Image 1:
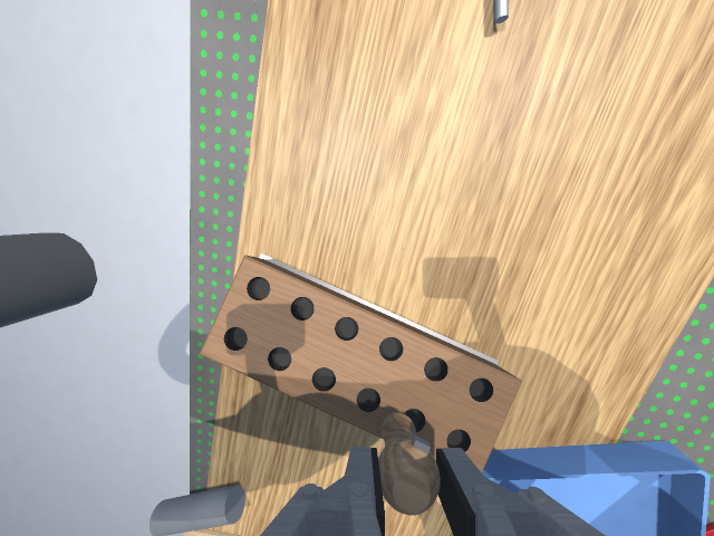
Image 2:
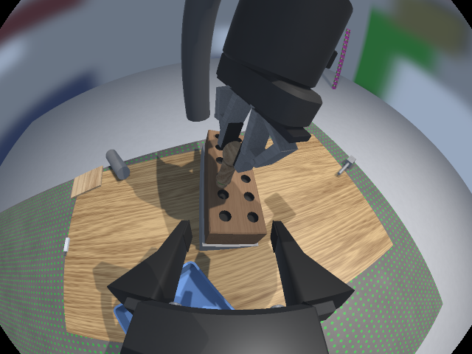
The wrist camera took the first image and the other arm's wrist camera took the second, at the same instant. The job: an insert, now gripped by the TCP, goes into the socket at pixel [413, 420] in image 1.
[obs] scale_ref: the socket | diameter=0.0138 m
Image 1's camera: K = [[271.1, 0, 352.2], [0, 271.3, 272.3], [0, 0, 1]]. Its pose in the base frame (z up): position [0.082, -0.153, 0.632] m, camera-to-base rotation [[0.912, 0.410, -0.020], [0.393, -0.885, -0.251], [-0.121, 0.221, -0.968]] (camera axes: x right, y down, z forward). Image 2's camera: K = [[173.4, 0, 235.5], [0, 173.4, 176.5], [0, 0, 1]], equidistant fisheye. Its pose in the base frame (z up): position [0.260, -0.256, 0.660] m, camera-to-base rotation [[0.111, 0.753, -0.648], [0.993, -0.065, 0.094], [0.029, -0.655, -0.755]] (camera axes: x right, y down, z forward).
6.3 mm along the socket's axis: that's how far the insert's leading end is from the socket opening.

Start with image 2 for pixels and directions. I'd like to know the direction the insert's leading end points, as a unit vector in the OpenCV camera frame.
[-0.34, 0.71, 0.62]

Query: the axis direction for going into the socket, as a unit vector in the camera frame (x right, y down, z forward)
[-0.29, 0.65, 0.70]

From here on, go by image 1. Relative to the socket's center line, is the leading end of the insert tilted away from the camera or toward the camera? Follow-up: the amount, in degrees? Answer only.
Away, 7°

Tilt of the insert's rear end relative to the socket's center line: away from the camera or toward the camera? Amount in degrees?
Toward, 7°

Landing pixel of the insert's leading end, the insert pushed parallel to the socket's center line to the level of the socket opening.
[395, 418]

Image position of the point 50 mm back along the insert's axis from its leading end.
[409, 483]

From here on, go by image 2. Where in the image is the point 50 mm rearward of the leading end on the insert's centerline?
[236, 149]

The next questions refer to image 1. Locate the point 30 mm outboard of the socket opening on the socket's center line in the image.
[427, 454]

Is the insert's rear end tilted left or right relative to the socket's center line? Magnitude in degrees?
Left, 1°

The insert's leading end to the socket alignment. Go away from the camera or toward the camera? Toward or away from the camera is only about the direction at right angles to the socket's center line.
Away

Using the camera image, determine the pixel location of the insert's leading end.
[397, 424]

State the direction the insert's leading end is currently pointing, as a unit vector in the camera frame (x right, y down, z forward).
[0.07, 0.12, 0.99]

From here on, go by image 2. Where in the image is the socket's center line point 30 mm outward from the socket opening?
[230, 177]

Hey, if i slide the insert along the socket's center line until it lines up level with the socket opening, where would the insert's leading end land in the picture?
[220, 187]

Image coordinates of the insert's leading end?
[221, 184]

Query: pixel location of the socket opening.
[223, 194]
